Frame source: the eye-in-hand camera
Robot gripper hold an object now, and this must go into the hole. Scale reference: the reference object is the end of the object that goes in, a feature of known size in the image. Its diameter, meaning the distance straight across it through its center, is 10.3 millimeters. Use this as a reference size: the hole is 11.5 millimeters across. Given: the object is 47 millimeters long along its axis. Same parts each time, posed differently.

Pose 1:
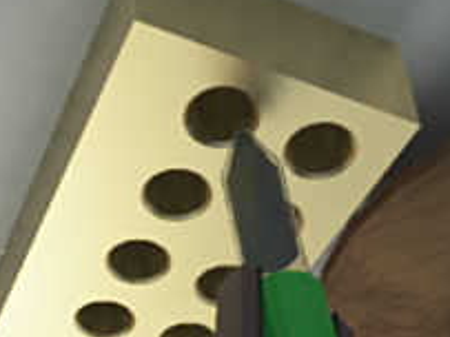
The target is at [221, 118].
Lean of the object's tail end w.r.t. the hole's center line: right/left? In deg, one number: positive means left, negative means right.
-6
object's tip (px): [242, 133]

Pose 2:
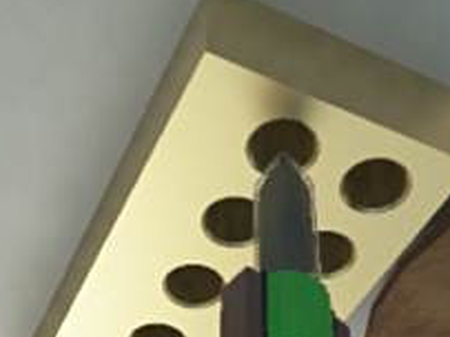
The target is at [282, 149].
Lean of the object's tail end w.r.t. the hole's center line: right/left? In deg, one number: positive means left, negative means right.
0
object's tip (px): [282, 157]

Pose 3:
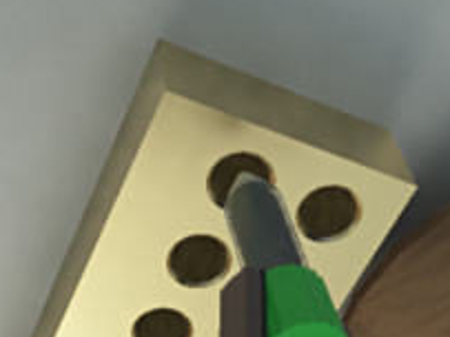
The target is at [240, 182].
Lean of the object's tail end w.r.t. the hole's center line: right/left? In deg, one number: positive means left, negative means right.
-3
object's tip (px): [243, 178]

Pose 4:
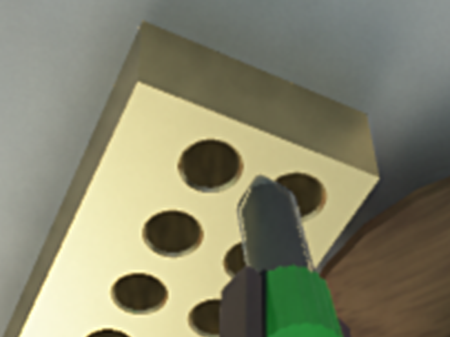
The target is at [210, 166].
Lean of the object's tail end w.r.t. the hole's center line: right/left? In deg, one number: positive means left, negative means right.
-5
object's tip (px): [260, 180]

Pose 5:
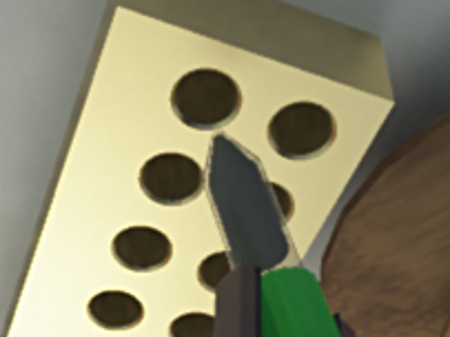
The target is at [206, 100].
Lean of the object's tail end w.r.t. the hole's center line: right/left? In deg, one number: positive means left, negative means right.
-15
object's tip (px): [218, 135]

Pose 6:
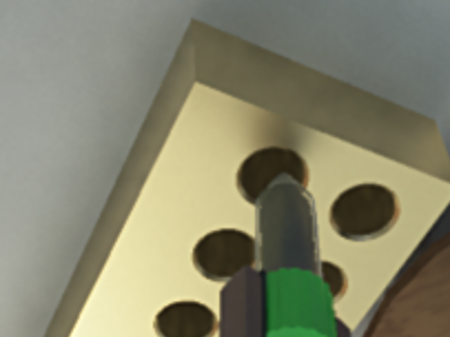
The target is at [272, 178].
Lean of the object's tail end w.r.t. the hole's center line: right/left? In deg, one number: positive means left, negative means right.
3
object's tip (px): [283, 179]

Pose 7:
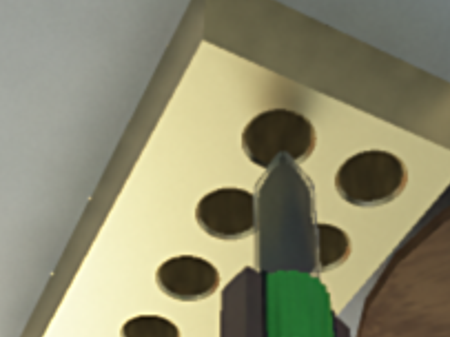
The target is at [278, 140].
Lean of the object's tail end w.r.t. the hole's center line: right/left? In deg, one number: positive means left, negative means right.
0
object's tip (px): [282, 157]
